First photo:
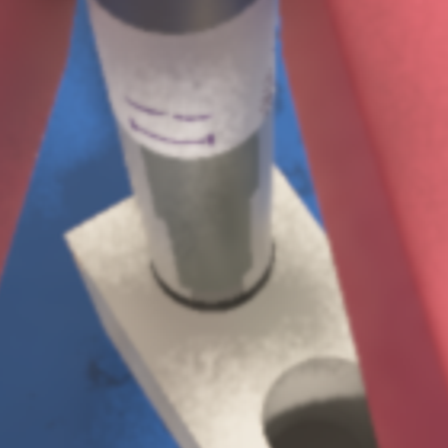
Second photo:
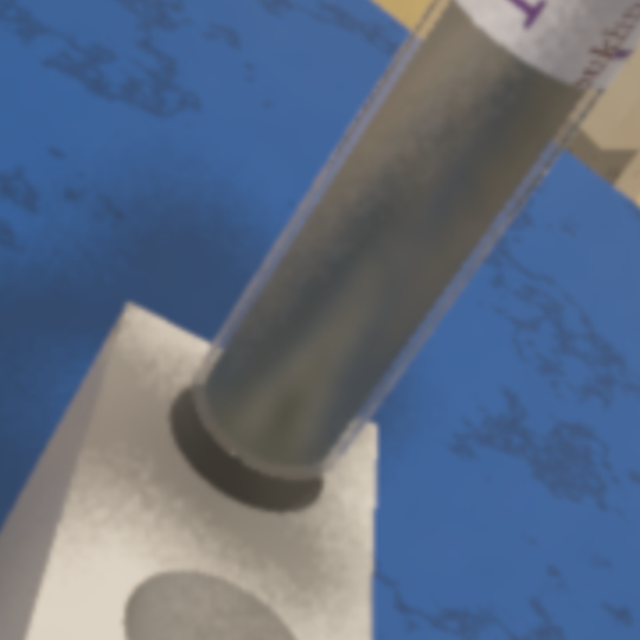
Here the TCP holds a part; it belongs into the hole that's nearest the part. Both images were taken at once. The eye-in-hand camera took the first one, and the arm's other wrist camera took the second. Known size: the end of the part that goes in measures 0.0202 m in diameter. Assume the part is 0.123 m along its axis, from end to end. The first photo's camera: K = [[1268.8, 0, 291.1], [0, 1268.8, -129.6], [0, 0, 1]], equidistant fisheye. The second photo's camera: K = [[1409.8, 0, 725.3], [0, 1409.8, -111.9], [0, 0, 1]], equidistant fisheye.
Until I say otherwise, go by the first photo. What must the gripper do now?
It's lined up and straight, so guide it straight in.
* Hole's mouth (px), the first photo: (212, 252)
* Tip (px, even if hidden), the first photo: (211, 245)
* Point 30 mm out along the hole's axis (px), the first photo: (204, 187)
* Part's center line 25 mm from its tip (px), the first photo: (204, 190)
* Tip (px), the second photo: (263, 422)
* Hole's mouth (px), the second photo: (247, 446)
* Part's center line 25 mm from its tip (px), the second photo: (360, 276)
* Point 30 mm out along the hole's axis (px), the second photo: (363, 274)
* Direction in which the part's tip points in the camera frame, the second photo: [-0.57, 0.81, 0.14]
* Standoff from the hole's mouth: 4.7 mm
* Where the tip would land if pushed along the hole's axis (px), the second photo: (246, 446)
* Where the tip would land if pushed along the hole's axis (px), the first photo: (212, 254)
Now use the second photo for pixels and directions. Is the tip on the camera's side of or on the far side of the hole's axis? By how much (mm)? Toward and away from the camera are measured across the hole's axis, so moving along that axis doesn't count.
0.3 mm to the camera's side
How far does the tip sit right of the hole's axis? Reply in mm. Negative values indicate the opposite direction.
-0.1
